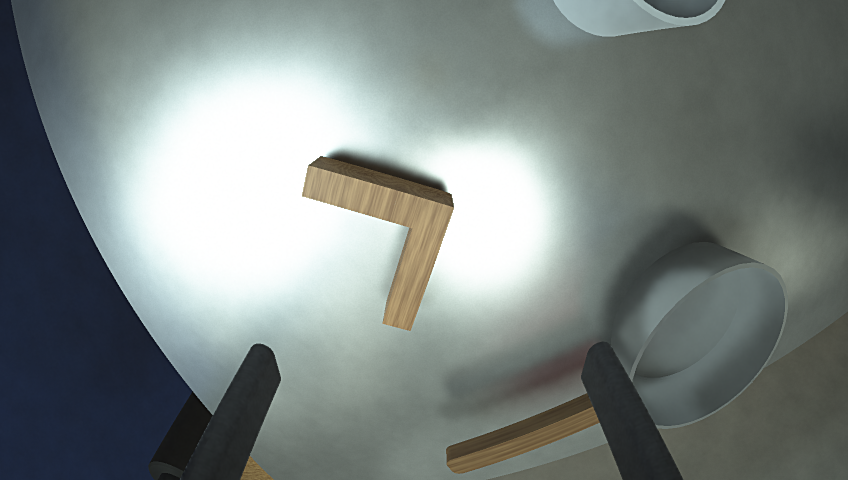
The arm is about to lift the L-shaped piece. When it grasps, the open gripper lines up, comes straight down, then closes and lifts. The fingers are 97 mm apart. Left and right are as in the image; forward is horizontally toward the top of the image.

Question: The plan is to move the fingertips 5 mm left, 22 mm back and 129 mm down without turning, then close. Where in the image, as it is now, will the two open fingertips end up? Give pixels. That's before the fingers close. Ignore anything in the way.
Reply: (344, 255) and (500, 254)

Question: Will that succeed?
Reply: Yes.
